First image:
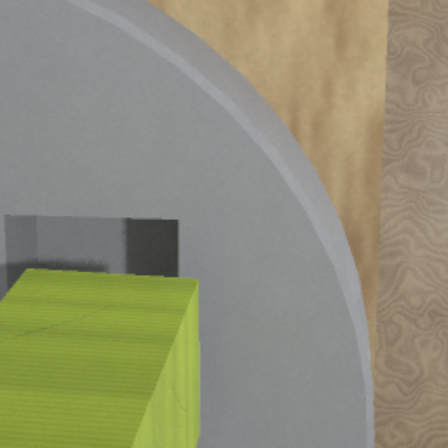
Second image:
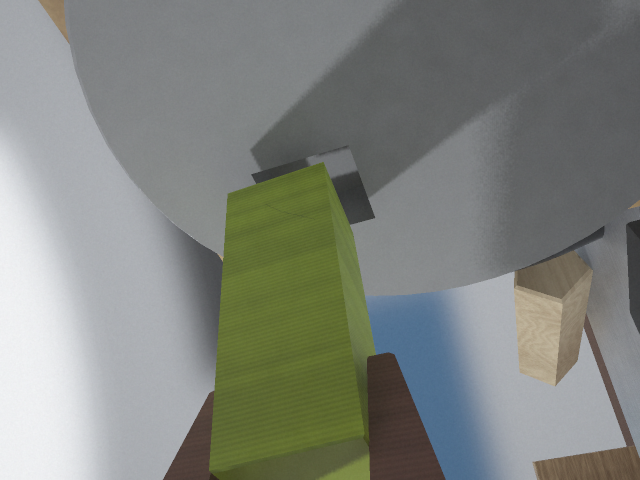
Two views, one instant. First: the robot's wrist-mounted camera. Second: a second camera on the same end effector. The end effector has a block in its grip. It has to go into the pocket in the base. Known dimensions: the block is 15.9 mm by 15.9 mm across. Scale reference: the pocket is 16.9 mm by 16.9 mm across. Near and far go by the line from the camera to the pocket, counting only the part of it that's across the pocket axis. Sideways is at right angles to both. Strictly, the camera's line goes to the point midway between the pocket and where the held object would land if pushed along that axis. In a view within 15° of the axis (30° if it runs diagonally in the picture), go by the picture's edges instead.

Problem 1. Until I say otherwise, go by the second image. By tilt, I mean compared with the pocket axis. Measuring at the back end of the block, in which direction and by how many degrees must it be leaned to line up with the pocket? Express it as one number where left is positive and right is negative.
+2.9°
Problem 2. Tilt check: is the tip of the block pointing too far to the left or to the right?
left
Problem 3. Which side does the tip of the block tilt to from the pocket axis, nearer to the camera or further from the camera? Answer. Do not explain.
Further
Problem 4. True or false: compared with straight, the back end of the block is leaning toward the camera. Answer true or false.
true
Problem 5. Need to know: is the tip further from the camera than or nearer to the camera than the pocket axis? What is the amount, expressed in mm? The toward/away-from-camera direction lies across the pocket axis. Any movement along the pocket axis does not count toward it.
1.2 mm nearer
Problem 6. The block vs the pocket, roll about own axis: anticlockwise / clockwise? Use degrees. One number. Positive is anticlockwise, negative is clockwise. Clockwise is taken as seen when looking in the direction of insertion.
-0.1
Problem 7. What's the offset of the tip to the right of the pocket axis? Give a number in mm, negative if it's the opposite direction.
-3.9
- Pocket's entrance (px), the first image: (93, 298)
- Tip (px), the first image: (115, 351)
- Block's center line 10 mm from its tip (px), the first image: (81, 417)
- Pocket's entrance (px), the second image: (315, 197)
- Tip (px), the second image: (293, 213)
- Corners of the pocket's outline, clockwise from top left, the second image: (250, 174), (348, 145), (375, 218), (288, 241)
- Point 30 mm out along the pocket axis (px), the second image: (321, 343)
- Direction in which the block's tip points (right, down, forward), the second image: [-0.08, -0.69, 0.72]
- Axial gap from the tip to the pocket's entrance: 5.4 mm
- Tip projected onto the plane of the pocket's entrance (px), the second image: (293, 192)
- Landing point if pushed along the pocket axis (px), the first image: (126, 322)
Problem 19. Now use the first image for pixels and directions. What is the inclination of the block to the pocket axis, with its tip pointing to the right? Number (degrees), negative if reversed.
2.8
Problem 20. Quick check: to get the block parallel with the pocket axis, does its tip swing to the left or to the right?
Left
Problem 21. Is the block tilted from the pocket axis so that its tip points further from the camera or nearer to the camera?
Nearer
